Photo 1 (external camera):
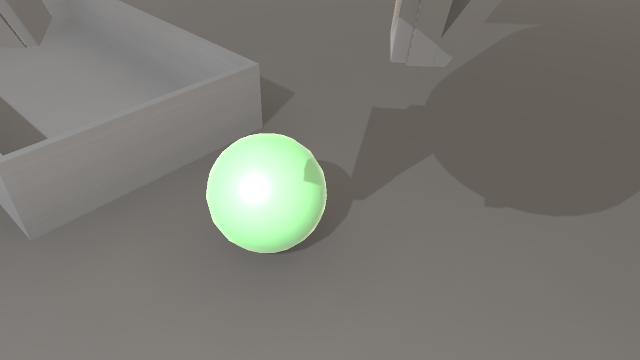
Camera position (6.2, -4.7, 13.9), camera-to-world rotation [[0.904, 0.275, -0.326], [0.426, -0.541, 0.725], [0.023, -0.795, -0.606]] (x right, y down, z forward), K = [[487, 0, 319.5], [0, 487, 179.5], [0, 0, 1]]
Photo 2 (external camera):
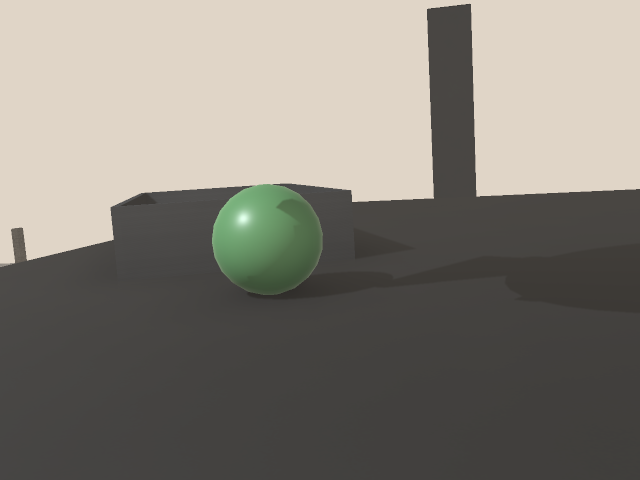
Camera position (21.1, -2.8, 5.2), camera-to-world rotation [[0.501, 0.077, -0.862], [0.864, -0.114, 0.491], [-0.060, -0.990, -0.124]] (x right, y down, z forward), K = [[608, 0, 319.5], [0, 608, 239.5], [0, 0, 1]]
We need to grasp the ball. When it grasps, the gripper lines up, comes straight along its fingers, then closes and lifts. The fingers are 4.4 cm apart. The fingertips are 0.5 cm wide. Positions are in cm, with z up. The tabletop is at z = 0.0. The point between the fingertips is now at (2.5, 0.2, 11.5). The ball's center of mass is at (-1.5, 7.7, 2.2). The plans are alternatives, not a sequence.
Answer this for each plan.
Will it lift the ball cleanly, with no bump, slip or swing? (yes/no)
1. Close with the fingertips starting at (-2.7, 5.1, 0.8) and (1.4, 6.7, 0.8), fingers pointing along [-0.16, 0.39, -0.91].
no
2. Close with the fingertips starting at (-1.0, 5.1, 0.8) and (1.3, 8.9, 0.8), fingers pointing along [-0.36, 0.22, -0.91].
no
